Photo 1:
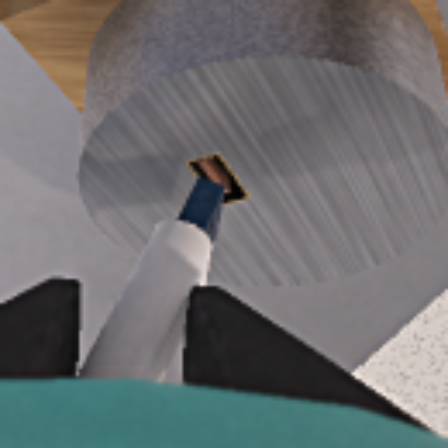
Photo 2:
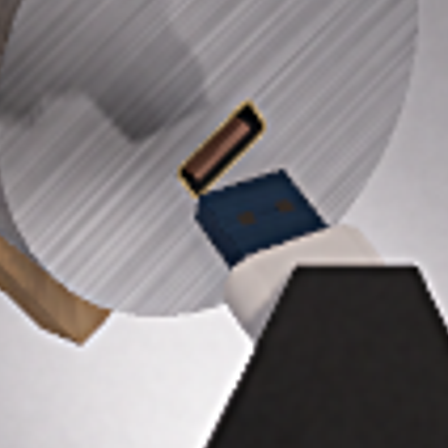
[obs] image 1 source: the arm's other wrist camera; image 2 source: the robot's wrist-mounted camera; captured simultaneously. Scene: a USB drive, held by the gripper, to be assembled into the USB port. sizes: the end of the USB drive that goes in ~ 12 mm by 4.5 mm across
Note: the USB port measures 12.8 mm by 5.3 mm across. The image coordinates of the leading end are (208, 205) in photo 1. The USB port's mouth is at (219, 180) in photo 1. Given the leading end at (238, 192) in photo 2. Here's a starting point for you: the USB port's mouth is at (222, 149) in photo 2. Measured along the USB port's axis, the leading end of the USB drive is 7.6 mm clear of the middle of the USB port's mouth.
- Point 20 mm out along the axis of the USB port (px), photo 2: (326, 207)
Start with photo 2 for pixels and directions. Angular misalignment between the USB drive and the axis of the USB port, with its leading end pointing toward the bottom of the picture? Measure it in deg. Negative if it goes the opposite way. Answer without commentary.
-19
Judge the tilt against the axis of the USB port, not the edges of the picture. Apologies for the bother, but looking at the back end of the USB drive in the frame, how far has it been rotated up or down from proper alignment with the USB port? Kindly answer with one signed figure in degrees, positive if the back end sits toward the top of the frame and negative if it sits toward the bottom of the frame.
-19°
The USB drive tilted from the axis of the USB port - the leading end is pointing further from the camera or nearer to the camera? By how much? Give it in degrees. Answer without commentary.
Nearer, 10°
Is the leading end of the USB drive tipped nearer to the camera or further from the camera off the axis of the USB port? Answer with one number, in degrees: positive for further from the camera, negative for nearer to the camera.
-10
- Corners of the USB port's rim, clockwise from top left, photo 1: (188, 162), (218, 154), (248, 197), (219, 204)
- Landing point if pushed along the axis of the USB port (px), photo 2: (202, 171)
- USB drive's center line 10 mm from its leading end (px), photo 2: (281, 250)
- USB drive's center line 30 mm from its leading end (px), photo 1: (135, 351)
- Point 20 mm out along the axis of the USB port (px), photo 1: (219, 284)
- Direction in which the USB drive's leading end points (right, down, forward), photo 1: [0.44, -0.76, 0.47]
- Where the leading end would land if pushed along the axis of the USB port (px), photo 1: (208, 167)
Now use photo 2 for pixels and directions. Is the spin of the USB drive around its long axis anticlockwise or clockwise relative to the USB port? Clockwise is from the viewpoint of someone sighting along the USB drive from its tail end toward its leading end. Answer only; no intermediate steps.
Clockwise
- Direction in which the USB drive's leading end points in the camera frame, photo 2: [-0.52, -0.78, 0.33]
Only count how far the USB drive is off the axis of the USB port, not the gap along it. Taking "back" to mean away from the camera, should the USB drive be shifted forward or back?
back
